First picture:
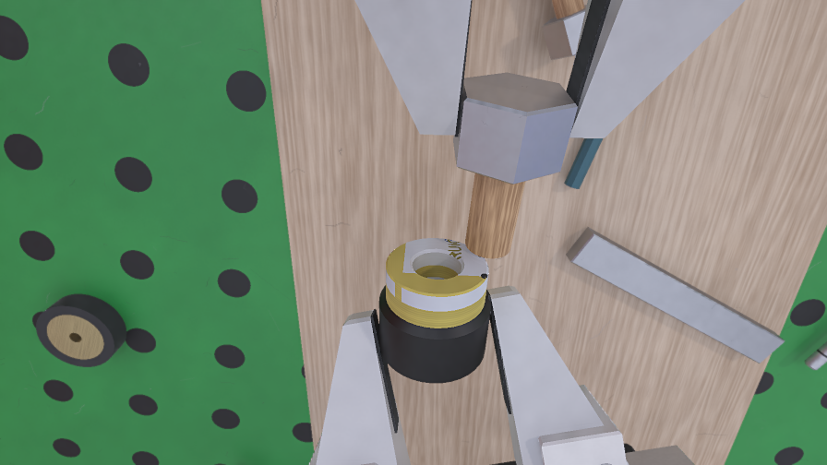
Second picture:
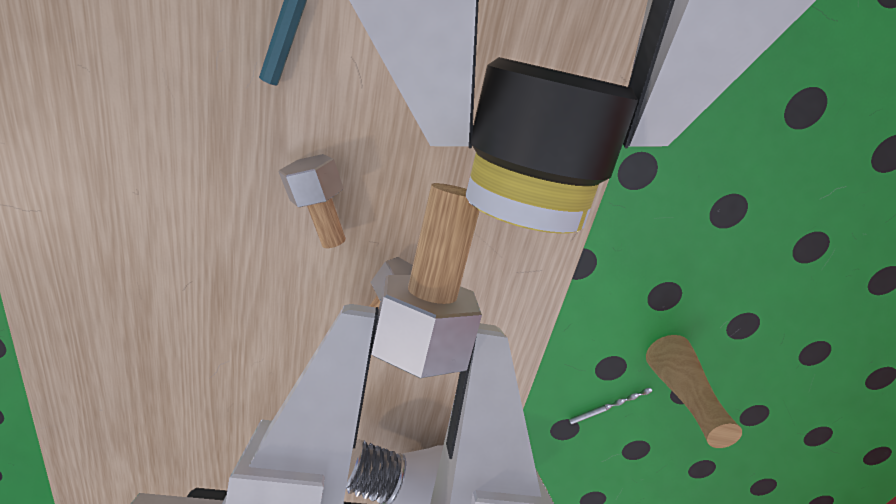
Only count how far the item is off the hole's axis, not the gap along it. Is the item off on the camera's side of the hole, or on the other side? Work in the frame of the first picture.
the other side

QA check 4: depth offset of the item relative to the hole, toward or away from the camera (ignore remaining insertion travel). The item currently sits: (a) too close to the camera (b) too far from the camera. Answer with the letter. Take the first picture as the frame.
b

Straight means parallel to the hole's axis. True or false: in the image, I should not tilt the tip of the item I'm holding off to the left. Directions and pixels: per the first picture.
True

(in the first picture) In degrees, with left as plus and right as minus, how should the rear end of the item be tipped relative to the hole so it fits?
+2°

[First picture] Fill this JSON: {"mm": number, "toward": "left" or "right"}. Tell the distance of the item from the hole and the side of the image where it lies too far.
{"mm": 11, "toward": "right"}

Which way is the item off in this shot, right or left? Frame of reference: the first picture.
It's off to the right.

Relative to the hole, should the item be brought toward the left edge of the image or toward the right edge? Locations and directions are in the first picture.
It should be brought toward the left edge.

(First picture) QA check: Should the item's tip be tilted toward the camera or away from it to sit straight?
The tip should be tilted 6° toward the camera.

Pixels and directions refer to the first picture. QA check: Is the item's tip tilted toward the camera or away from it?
The tip is tilted 6° away from the camera.
